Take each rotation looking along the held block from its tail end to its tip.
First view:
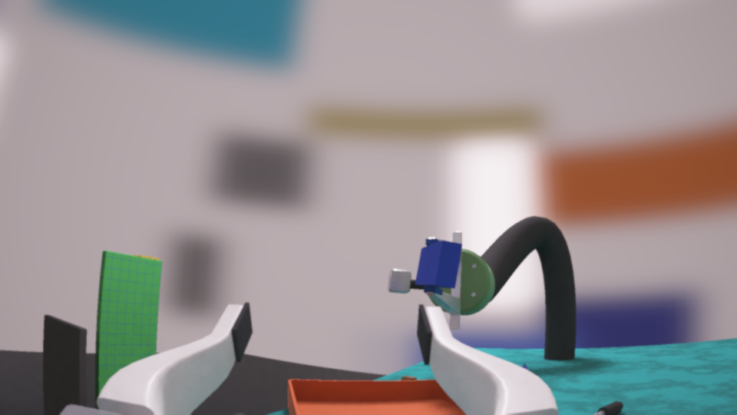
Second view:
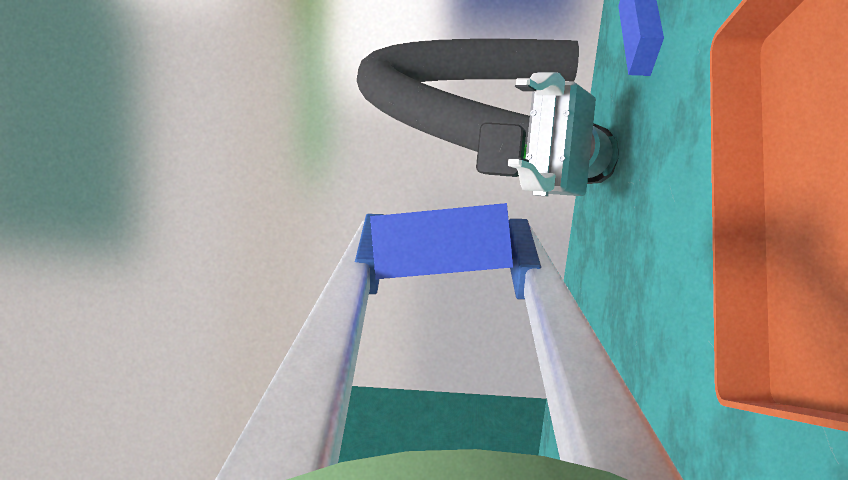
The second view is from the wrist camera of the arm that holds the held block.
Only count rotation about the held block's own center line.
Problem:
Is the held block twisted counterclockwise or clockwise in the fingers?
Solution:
counterclockwise

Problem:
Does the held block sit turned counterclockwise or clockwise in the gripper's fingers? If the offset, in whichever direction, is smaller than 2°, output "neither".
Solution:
counterclockwise
